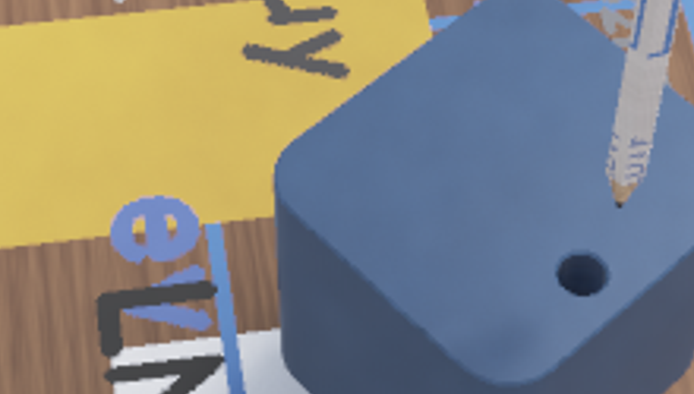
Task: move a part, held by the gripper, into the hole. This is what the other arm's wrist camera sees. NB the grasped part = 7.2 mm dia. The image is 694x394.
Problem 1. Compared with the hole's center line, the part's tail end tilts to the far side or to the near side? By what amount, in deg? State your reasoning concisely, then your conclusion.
Leading end at (618,206)
30 mm back along its center line: (643,81)
If it were straight, that would be at (647,93)
The difference has a component of 11.8 px to the far side
At about 5.17 px/mm, that's 11.8 / 5.17 = 2.3 mm
Its tail end leans asin(2.3 / 30) = 4° that way, so its leading end points to the near side
=> Far side, 4°

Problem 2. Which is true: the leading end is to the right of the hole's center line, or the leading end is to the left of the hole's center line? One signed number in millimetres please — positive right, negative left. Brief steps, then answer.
Leading end at (618,206), hole at (582,273)
Gap along the axis ≈ 23.9 mm
Pushed straight in, it lands at (599,283)
Its miss has a component of 19.2 px right
Scale that way ≈ 5.57 px/mm
Offset = 19.2 / 5.57 = 3.4 mm
=> 3.4

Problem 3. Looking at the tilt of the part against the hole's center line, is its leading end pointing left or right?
Right

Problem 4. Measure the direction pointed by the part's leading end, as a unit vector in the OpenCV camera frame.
[-0.02, 0.52, 0.85]

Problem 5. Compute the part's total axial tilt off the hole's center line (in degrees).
5°
